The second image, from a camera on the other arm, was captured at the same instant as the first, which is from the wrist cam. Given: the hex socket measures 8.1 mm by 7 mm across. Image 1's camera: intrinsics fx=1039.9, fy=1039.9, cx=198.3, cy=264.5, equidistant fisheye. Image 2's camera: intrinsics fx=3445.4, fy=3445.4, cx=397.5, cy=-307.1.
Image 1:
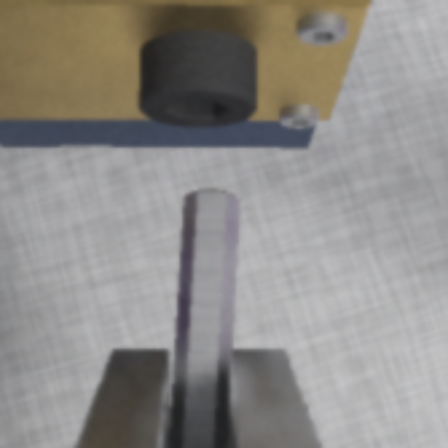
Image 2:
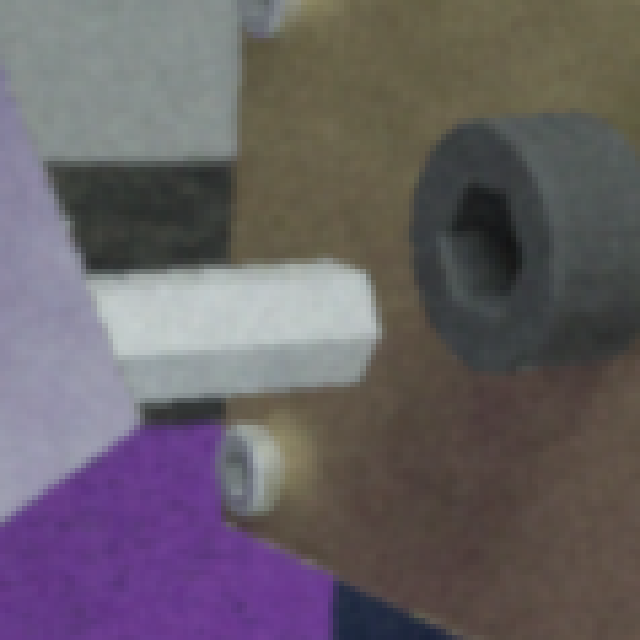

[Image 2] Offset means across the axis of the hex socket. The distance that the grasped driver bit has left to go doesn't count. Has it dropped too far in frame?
Yes

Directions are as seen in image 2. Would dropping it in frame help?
No

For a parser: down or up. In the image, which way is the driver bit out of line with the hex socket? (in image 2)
down

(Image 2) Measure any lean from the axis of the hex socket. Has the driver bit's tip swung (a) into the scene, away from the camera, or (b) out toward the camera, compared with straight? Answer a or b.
b

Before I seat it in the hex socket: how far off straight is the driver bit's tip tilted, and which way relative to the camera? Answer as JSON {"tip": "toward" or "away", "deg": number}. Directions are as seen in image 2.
{"tip": "toward", "deg": 2}

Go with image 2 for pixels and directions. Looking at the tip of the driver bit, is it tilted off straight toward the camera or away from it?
Toward

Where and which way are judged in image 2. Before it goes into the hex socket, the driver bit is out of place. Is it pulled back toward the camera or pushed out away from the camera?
Pulled back

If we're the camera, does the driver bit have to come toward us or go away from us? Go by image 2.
away from us
